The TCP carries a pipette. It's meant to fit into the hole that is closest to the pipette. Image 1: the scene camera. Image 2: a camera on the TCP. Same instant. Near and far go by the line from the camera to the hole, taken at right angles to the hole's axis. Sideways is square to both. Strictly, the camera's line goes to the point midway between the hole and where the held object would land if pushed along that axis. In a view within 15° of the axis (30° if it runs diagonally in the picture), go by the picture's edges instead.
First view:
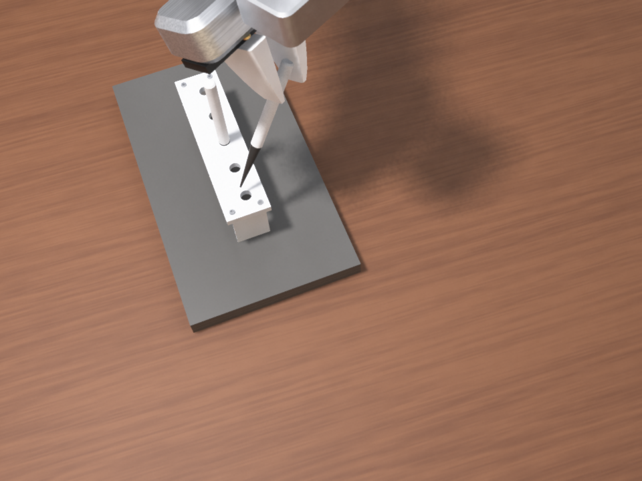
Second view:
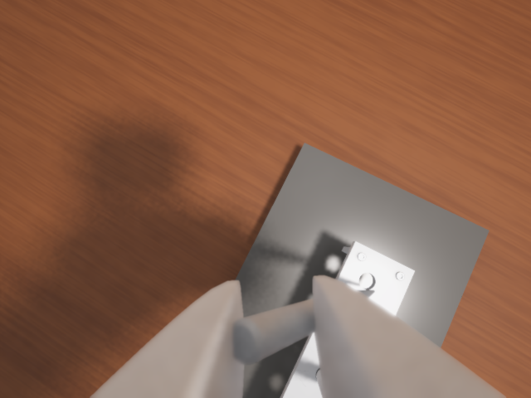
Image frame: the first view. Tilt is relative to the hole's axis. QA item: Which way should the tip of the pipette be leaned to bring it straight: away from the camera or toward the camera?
The tip should be leaned 16° away from the camera.

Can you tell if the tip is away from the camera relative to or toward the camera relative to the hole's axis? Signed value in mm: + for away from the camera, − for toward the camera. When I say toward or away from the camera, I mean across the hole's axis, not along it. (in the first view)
2.8

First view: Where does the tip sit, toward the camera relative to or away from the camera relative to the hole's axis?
Away

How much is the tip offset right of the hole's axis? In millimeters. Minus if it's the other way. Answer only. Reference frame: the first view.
-2.1

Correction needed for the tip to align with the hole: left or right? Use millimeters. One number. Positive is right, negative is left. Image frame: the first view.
2.1

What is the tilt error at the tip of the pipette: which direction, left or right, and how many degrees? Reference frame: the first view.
Left, 27°

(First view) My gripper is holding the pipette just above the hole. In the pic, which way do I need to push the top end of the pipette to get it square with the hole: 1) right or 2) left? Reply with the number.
2
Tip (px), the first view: [240, 186]
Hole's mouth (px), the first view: [245, 195]
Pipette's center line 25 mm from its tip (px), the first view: [251, 157]
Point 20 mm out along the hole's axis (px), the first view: [242, 179]
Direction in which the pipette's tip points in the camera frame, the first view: [-0.35, 0.71, 0.61]
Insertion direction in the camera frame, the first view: [0.04, 0.47, 0.88]
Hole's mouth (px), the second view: [367, 281]
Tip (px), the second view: [373, 291]
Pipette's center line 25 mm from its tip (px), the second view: [357, 297]
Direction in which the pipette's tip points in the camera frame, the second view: [0.54, 0.16, 0.83]
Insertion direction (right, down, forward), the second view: [0.03, 0.13, 0.99]
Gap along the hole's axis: 7.5 mm
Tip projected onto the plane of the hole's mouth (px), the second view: [368, 288]
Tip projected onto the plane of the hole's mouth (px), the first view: [241, 192]
